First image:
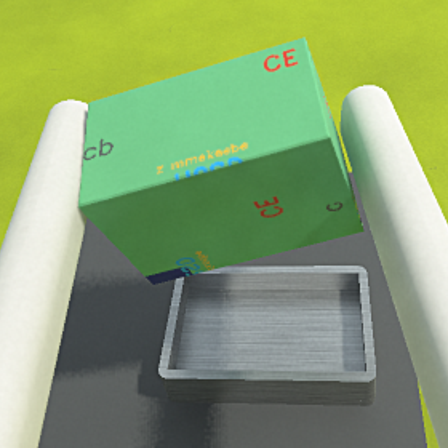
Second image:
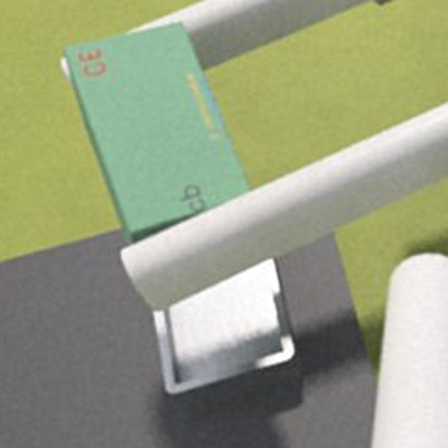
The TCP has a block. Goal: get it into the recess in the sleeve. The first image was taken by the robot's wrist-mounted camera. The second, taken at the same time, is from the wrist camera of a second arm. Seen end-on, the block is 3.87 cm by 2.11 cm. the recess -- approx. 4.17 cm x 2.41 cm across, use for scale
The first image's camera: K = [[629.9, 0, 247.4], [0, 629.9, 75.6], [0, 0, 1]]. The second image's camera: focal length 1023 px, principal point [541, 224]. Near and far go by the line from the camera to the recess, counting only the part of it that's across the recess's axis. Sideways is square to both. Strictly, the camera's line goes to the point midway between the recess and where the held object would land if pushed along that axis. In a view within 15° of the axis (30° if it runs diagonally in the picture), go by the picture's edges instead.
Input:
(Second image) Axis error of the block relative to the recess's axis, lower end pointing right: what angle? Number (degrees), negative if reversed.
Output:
-8

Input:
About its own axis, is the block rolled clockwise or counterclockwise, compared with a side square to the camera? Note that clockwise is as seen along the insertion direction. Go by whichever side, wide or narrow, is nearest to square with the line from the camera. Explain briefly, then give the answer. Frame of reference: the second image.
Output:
Across its lower end, its midline runs from [115, 209] to [222, 178]
Square to the camera, that would run from [113, 201] to [224, 185]
So it's rolled about 9° counterclockwise
Answer: Counterclockwise

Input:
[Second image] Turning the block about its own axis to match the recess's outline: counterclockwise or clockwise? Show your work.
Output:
Across its lower end, its midline runs from [115, 209] to [222, 178]
Matched to the recess, that would run from [113, 203] to [224, 184]
So it's rolled about 8° counterclockwise
Answer: Clockwise

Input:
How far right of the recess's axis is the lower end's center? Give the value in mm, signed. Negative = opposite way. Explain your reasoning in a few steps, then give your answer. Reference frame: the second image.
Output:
Lower end at [169, 193], recess at [214, 289]
Gap along the axis ≈ 38.0 mm
Pushed straight in, it lands at [221, 287]
Its miss has a component of 6.6 px right
Scale that way ≈ 4.55 px/mm
Offset = 6.6 / 4.55 = 1.5 mm
Answer: 1.5

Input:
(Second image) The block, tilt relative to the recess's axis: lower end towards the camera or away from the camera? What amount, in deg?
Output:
Away, 13°
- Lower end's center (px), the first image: [249, 208]
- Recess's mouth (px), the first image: [267, 318]
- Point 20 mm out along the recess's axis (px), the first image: [259, 262]
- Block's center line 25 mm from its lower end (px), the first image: [203, 128]
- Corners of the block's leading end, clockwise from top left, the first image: [153, 187], [339, 136], [364, 232], [153, 285]
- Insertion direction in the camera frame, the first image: [0.11, 0.80, 0.59]
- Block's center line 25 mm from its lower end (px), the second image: [158, 129]
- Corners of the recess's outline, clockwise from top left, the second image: [149, 232], [250, 204], [284, 351], [174, 385]
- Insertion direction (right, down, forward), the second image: [0.01, 0.54, 0.84]
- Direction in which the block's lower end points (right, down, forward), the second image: [-0.24, 0.43, 0.87]
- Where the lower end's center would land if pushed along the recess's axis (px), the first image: [267, 324]

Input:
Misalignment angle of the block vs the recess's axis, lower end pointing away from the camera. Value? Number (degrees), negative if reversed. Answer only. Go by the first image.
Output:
9

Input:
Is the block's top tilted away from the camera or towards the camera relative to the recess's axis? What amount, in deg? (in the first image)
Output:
Towards, 9°
